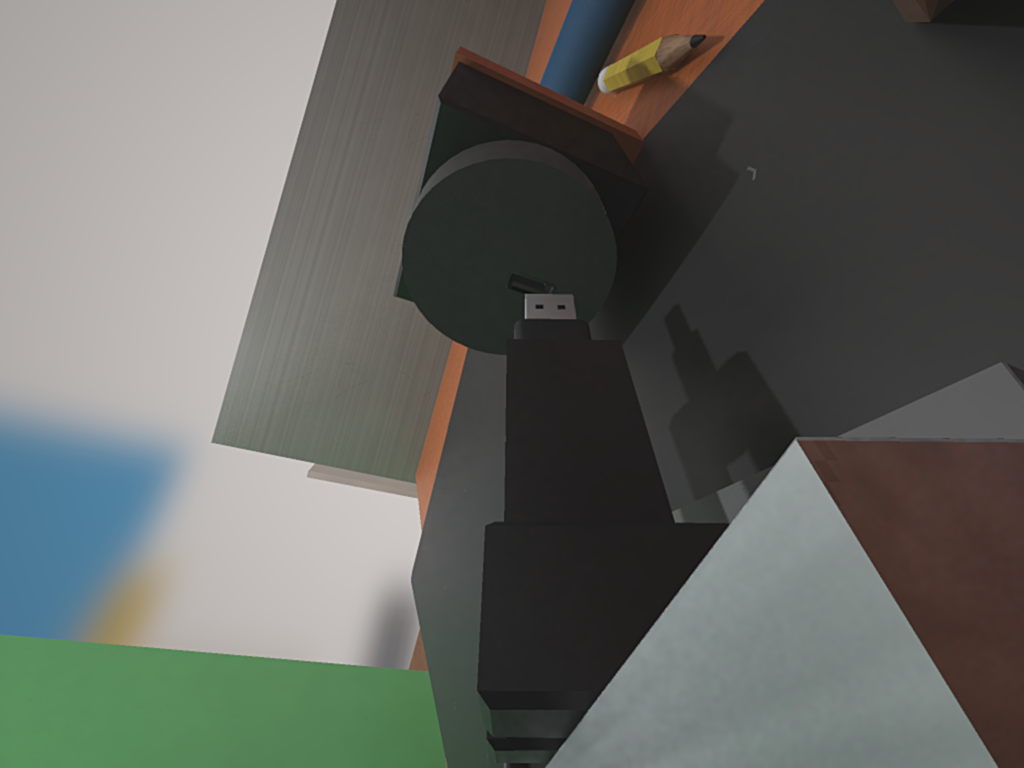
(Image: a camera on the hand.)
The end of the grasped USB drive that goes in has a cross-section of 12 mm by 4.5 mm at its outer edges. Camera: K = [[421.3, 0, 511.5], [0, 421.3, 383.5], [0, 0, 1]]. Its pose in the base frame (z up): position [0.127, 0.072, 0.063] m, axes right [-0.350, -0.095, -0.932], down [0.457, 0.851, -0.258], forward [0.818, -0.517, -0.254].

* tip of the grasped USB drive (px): (548, 301)
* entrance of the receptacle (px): (529, 287)
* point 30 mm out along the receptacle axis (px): (534, 358)
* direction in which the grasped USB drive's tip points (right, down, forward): [0.01, -0.72, 0.69]
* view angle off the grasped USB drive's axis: 35°
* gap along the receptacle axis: 10 mm
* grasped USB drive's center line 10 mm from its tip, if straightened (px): (551, 324)
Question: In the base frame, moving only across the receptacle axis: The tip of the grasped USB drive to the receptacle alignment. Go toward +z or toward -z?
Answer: +z
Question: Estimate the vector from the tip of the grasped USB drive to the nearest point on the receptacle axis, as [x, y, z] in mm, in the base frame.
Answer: [3.5, 1.0, 3.3]
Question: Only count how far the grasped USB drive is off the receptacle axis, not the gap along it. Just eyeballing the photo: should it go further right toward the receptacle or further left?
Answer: It should go further left.
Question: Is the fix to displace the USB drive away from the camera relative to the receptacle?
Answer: Yes
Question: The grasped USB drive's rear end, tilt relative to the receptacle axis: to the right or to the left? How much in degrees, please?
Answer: 1° left
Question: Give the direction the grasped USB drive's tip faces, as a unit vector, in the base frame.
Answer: [0.23, -0.97, 0.00]
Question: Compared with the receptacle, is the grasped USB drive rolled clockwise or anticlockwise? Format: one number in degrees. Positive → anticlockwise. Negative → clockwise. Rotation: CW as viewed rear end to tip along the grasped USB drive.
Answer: +20
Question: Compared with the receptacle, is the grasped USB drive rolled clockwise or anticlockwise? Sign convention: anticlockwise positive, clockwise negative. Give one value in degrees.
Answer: +20
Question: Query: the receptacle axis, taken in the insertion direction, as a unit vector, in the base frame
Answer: [0.27, -0.96, 0.00]
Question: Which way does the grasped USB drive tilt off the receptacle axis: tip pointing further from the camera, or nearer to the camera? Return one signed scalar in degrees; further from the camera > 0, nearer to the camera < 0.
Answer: -2
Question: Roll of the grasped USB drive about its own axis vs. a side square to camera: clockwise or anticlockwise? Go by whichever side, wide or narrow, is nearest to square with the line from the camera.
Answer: clockwise
